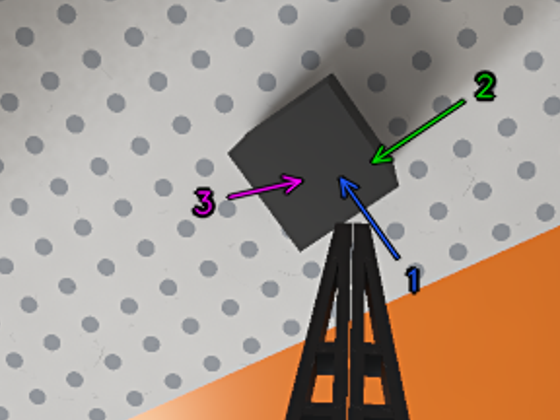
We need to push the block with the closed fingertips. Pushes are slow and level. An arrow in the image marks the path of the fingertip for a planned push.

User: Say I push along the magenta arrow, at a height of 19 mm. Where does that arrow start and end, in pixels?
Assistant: From (229, 197) to (300, 181)

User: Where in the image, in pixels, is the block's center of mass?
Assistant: (317, 156)

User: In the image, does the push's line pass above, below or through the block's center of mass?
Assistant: Below it

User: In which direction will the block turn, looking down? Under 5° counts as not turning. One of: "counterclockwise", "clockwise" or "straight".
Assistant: counterclockwise
